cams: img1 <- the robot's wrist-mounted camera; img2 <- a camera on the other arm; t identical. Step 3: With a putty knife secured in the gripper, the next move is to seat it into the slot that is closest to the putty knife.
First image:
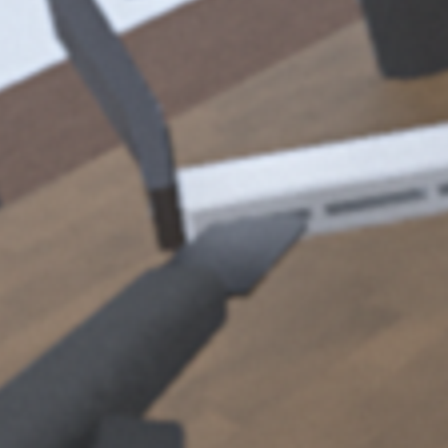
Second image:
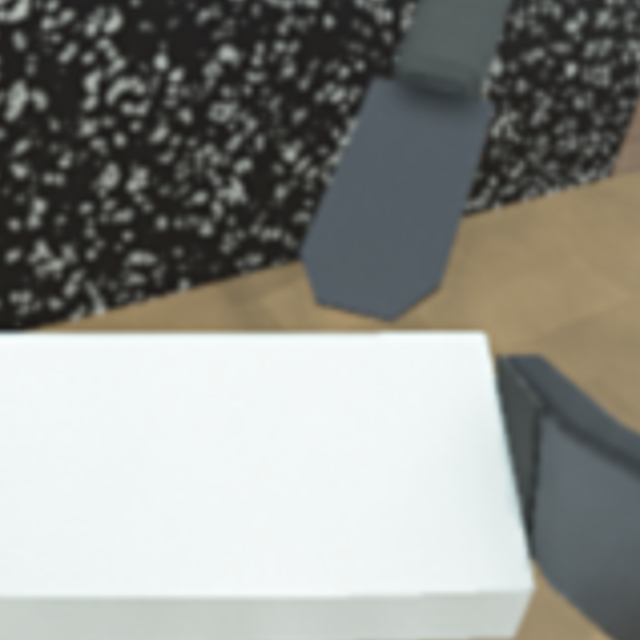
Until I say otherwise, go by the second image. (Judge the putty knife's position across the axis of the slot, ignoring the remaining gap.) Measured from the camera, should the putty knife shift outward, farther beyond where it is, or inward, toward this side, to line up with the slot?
Outward
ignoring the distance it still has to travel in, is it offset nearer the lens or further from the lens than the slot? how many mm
nearer the lens, 2.3 mm
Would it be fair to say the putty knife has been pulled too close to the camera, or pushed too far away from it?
pulled
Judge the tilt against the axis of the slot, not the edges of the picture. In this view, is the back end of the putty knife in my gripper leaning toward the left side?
No
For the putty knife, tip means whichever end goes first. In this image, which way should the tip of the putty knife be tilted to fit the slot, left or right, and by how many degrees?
Right, 20 degrees
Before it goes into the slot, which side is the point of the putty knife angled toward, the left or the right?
It's angled toward the left.
